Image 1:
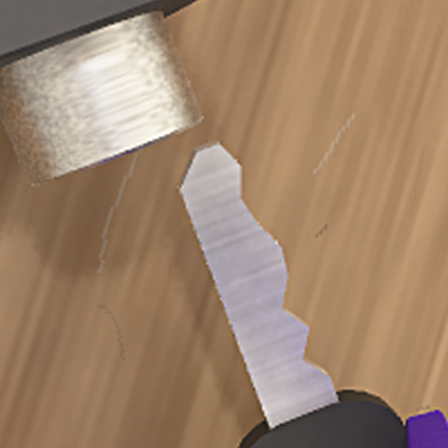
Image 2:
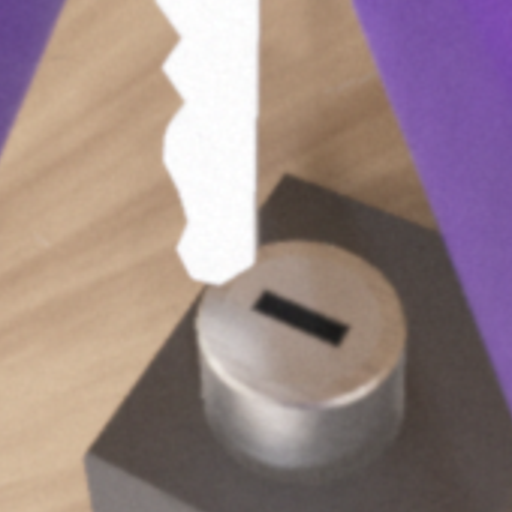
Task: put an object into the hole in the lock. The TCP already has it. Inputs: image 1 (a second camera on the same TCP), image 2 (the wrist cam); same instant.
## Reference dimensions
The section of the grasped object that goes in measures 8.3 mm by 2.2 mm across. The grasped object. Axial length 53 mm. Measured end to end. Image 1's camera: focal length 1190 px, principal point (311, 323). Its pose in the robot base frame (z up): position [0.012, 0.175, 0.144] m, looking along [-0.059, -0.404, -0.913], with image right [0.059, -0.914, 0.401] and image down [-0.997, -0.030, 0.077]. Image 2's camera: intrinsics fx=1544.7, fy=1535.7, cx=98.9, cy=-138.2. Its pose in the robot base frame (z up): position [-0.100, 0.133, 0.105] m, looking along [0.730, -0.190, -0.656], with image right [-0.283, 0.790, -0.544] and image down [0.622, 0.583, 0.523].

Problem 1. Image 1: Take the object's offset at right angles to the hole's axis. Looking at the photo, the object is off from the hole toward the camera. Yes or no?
No

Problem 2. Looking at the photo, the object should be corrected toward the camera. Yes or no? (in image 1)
Yes

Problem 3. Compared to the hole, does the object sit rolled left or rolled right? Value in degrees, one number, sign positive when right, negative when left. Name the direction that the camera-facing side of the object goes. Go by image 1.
-15

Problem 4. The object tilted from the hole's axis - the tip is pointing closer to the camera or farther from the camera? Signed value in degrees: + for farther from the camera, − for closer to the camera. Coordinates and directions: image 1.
-9

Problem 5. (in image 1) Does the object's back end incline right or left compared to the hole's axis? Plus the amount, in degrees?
left, 1°
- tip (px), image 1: (206, 146)
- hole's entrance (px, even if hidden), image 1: (118, 153)
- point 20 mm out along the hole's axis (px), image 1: (192, 334)
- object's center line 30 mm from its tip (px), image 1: (297, 395)
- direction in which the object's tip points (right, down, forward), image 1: [-0.30, -0.87, -0.38]
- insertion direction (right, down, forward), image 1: [-0.35, -0.91, -0.23]
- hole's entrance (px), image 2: (300, 318)
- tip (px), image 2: (208, 271)
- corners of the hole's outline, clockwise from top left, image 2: (264, 288), (352, 326), (338, 349), (249, 309)
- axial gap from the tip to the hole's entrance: 2.6 mm
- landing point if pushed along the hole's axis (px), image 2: (210, 290)
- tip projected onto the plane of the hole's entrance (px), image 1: (197, 122)

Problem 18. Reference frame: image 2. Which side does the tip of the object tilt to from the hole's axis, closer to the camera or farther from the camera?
closer

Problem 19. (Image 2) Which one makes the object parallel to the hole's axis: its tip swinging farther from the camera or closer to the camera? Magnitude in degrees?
farther, 9°

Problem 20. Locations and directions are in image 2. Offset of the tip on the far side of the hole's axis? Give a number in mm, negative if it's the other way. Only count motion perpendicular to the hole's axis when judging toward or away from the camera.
+3.4
